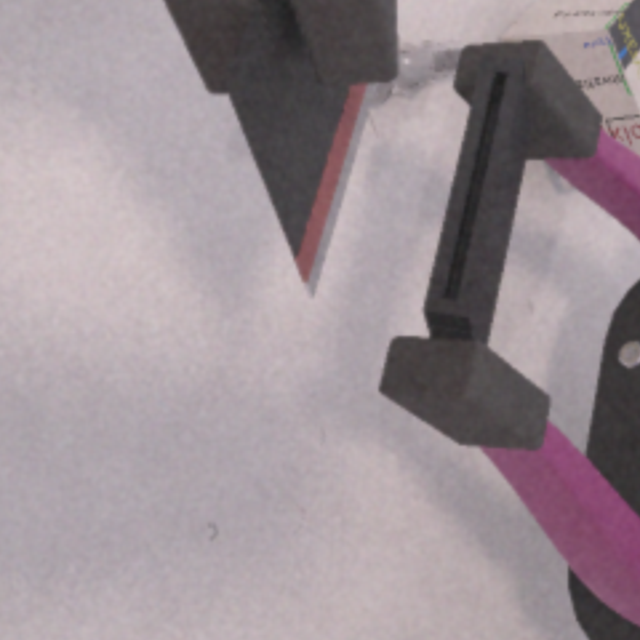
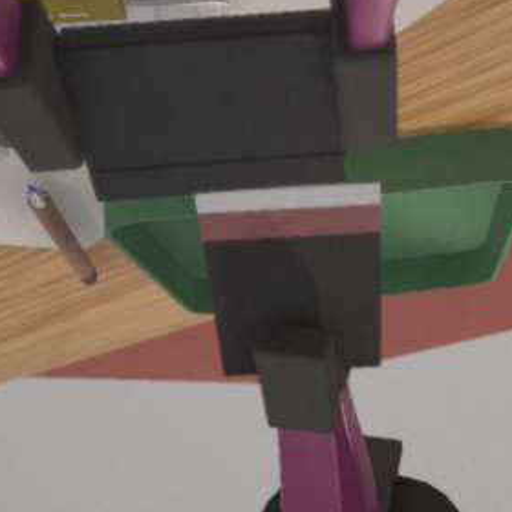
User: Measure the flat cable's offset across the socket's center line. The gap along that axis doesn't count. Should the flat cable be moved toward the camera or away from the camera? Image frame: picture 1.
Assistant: away from the camera
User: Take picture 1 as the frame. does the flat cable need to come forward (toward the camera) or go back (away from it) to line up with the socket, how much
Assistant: back, 1.5 mm
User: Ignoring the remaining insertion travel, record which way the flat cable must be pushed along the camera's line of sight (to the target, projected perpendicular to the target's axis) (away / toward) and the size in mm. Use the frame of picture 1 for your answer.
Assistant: Away, 1.5 mm
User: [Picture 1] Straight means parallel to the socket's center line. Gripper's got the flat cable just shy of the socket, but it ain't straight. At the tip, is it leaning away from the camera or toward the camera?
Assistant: Toward
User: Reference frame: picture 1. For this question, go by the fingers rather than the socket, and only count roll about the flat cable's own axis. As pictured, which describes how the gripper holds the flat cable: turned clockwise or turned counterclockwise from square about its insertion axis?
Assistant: It's held turned clockwise from square.
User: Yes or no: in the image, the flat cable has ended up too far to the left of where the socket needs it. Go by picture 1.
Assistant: Yes
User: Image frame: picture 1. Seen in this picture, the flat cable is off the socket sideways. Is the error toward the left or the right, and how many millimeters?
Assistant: Toward the left, 13.8 mm
